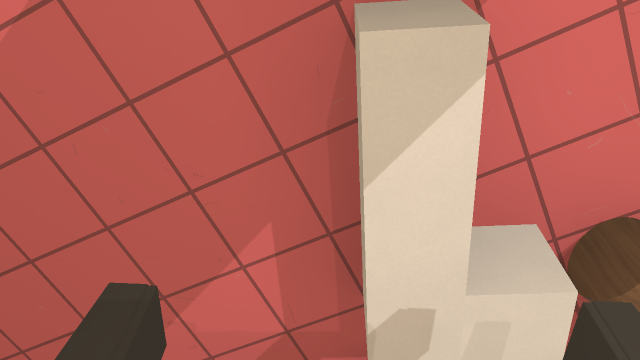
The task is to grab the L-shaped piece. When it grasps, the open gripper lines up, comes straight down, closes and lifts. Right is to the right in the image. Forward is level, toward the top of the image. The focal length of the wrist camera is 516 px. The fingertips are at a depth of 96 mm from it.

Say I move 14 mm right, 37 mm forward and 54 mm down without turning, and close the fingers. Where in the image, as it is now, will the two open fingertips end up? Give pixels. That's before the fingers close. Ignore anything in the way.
[263, 46] and [574, 57]

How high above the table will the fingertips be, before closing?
9 mm

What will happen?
It's held firmly, and lifts cleanly.
